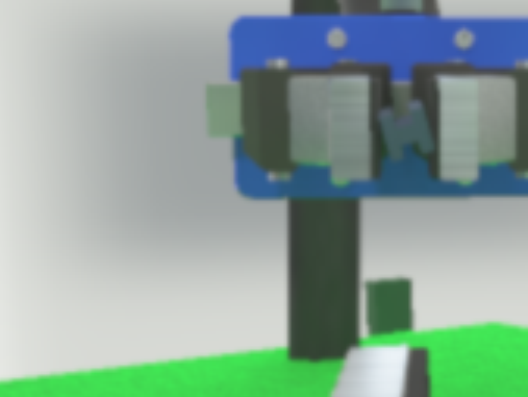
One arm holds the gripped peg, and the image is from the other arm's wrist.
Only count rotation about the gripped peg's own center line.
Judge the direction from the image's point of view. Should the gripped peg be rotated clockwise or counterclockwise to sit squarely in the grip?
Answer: Clockwise

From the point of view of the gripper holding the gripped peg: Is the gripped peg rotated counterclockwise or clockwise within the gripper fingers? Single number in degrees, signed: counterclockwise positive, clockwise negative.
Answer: -14
